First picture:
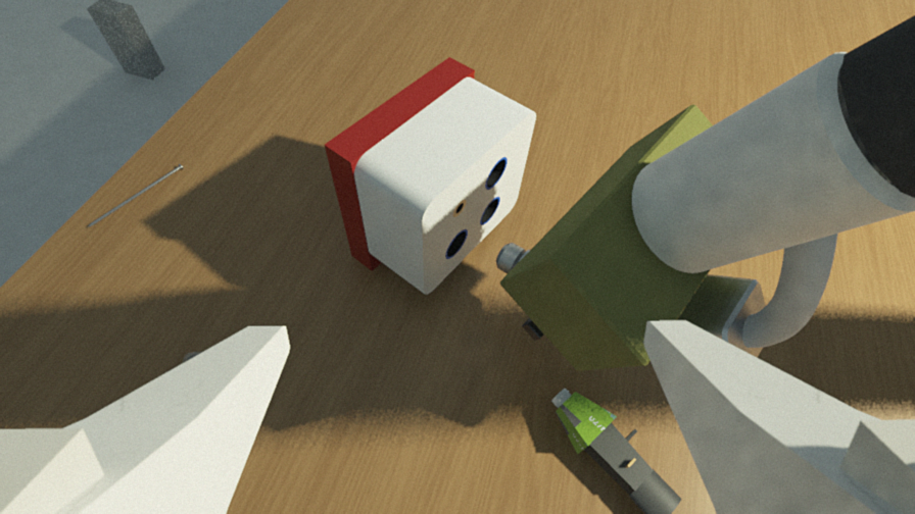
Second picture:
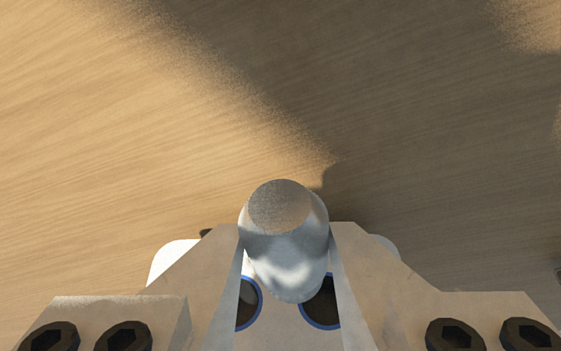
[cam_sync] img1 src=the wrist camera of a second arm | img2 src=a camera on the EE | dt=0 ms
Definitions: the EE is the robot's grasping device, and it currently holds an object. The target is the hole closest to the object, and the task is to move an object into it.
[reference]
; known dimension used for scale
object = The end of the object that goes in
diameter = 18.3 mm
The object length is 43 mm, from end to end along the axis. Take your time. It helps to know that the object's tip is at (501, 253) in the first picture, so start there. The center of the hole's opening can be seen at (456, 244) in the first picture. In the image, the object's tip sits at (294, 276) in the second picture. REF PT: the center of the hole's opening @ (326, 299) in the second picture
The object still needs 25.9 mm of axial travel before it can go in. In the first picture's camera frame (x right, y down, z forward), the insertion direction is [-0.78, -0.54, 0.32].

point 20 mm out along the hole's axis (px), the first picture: (482, 261)
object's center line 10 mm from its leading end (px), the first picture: (515, 261)
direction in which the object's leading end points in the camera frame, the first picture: [-0.81, -0.48, 0.33]
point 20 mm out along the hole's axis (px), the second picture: (329, 277)
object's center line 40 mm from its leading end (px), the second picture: (280, 210)
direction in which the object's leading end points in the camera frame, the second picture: [0.11, 0.61, 0.79]
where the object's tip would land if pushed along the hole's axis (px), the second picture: (296, 305)
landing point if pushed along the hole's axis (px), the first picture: (468, 231)
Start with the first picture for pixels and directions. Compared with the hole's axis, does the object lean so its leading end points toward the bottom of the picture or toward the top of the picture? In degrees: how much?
down, 3.9°
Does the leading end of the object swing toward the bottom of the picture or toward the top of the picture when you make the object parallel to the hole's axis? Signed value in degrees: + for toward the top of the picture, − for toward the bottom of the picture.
+3.9
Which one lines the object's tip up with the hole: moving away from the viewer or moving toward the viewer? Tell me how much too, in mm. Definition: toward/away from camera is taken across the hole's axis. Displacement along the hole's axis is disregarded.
toward, 4.3 mm
